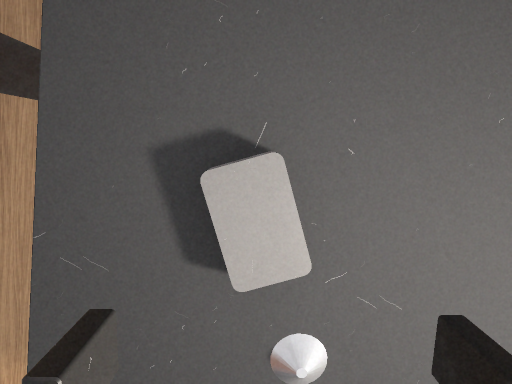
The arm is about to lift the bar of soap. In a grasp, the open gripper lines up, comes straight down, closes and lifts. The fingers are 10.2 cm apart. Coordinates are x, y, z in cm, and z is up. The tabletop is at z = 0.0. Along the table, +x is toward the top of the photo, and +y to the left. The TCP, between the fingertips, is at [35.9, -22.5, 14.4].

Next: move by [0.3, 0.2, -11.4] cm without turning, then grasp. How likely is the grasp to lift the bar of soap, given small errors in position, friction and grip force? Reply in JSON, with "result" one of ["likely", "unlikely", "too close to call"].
{"result": "unlikely"}

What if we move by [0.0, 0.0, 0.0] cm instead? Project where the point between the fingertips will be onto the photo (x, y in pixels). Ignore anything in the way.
[277, 342]

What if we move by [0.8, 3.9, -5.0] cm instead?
[186, 262]

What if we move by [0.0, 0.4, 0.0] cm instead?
[266, 342]

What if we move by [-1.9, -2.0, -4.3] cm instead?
[312, 321]

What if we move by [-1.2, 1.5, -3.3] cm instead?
[236, 319]

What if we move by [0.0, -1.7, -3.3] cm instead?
[311, 294]
